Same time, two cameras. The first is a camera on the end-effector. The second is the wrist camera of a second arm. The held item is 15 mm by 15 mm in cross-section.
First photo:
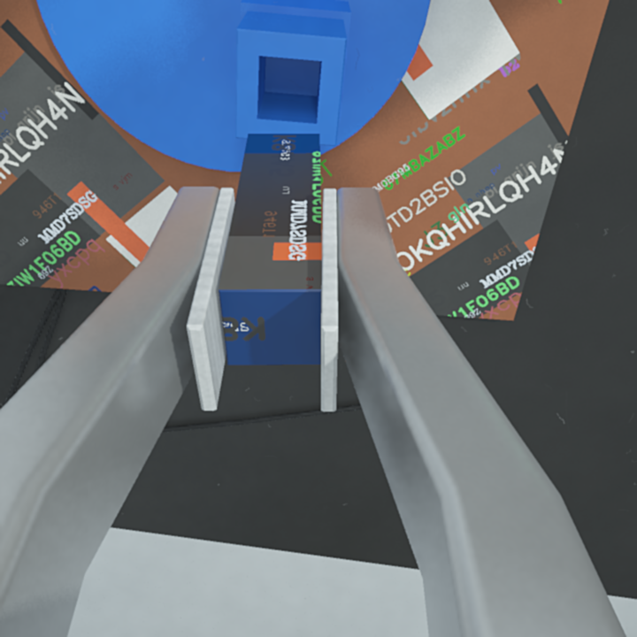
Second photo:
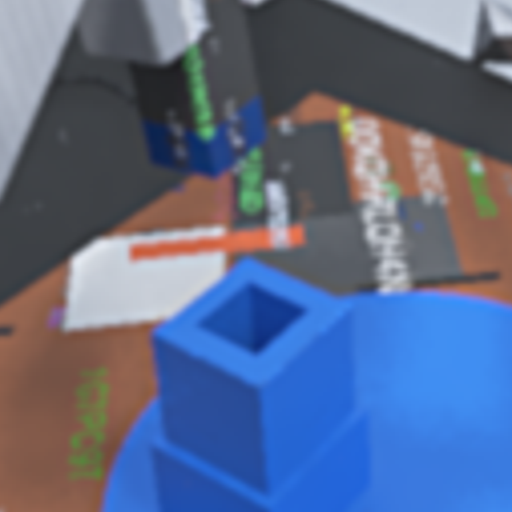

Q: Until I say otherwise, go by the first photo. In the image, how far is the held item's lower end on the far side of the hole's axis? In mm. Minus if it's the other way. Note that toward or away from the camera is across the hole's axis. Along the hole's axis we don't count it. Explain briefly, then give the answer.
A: The first photo: tip at [285, 165], hole at [288, 90]
The second photo: tip at [209, 152], hole at [252, 317]
Let g be the gap along the axis, d the offset away from the first photo's camera, and s the offset to the right in the first photo
s ≈ 1.7 mm
In the first photo it looks 15.3 mm out along the axis: 0.25 g + 0.97 d - 0.02 s = 15.3
In the second photo it looks 30.8 mm out along the axis: 0.76 g + 0.49 d - 0.43 s = 30.8
Solving: g = 37.5 mm, d = 6.1 mm
Answer: 6.1

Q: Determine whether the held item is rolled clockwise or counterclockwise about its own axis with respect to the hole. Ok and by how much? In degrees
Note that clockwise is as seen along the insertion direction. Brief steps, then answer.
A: Across its tip, its midline runs from [250, 166] to [319, 165]
Matched to the hole, that would run from [250, 163] to [319, 168]
So it's rolled about 5° counterclockwise
Answer: Counterclockwise, 5°

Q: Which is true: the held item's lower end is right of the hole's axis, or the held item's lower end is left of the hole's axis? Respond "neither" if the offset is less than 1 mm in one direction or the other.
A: Right

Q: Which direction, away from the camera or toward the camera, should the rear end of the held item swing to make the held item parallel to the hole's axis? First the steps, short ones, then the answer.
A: If it were straight, the held item would be seen about 20° from end-on
It's seen about 26° from end-on
Its rear end leans 26 - 20 = 6° away from the camera, so its tip points toward the camera
Answer: Toward

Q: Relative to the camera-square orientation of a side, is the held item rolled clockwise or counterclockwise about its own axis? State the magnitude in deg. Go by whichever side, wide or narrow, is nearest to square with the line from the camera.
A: Counterclockwise, 6°

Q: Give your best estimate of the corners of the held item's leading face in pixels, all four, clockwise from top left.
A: [248, 133], [319, 132], [319, 196], [252, 196]

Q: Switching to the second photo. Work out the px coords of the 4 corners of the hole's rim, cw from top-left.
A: [193, 325], [248, 281], [310, 309], [256, 356]

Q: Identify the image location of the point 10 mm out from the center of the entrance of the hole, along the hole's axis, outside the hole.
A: [249, 277]

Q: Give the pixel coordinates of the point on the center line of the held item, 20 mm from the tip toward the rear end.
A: [190, 57]

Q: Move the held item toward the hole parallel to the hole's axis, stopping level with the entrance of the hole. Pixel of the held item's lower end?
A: [224, 308]

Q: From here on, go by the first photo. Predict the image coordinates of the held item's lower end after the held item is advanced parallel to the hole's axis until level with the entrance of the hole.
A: [291, 115]

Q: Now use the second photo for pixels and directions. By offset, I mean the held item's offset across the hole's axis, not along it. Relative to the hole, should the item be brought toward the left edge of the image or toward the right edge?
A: It should be brought toward the right edge.

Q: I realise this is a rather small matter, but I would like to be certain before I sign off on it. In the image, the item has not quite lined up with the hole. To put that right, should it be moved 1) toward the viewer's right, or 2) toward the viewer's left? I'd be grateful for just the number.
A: 1
